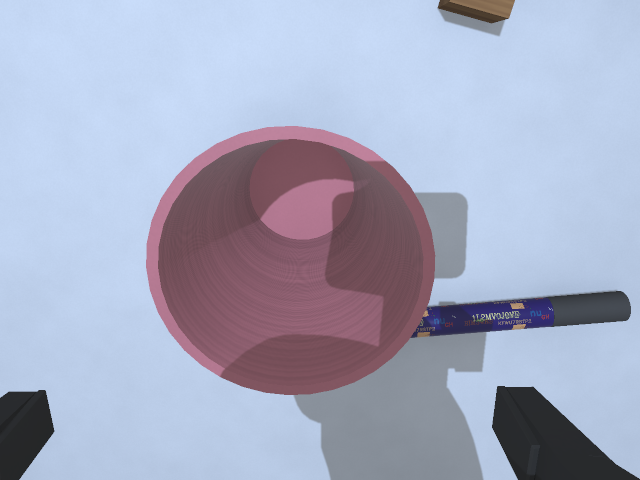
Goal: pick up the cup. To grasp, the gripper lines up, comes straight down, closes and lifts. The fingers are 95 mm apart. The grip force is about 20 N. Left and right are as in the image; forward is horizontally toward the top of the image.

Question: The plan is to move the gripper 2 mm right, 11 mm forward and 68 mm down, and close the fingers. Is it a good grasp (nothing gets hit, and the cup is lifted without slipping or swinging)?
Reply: Yes.

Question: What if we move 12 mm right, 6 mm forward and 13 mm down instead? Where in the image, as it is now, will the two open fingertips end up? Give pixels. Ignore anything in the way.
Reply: (124, 352) and (526, 348)

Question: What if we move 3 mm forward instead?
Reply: (49, 400) and (495, 396)

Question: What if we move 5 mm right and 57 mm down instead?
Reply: (155, 296) and (449, 294)

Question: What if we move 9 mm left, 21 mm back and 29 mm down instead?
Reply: (85, 405) and (420, 402)

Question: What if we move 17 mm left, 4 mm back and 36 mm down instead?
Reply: (59, 341) and (391, 338)

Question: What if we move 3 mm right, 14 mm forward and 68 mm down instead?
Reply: (155, 245) and (439, 243)

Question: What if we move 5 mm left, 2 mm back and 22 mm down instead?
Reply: (76, 363) and (443, 359)
